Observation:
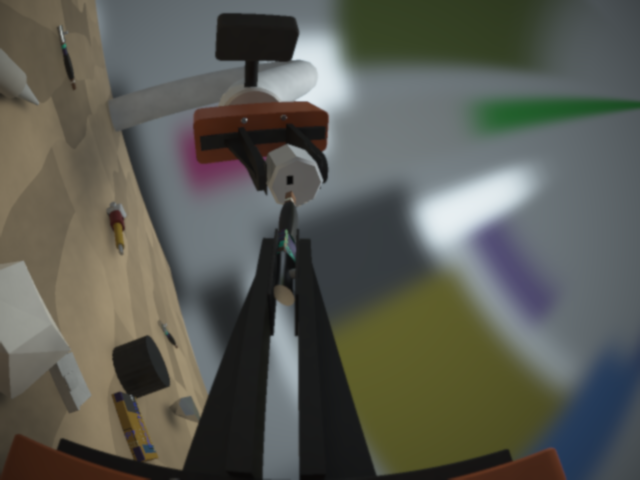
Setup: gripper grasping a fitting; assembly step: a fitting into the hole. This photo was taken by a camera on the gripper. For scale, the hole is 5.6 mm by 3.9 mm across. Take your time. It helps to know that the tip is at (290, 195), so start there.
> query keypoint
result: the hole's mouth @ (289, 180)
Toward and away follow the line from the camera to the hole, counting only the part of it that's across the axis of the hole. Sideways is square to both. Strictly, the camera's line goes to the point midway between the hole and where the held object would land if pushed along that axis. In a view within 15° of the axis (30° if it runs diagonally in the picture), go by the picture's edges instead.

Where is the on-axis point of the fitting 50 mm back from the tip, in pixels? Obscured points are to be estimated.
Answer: (286, 252)

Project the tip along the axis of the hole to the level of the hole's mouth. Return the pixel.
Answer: (282, 180)

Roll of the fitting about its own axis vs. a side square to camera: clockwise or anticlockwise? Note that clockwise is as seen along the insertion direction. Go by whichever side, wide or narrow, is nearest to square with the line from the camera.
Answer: anticlockwise

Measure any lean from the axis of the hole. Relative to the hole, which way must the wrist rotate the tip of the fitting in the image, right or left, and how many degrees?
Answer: Left, 14 degrees

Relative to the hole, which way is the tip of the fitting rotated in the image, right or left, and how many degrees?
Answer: Right, 14 degrees

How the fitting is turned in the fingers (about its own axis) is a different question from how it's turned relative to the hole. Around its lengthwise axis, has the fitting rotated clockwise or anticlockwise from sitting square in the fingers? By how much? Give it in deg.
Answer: Hard to tell from this view: probably between 3° anticlockwise and 32° anticlockwise. A closer look or another angle would help.

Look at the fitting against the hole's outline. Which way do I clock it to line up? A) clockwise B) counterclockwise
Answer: A

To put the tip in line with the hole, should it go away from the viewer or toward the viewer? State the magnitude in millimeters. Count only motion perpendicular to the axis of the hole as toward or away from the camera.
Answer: away, 2.3 mm

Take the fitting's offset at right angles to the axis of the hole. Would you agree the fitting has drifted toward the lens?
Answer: Yes

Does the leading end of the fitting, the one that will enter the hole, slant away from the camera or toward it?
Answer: away

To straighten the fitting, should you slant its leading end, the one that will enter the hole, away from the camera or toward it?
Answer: toward

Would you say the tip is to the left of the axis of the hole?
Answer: yes
